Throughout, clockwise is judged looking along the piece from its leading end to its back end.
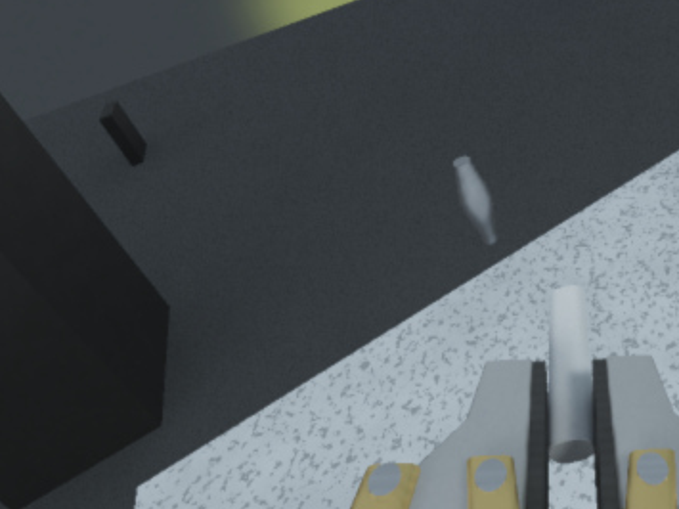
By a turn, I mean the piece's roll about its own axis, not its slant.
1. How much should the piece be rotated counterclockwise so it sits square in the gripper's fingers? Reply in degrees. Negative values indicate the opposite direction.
18.6
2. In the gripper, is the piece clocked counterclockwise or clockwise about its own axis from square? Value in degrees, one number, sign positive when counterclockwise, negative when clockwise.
-18.6
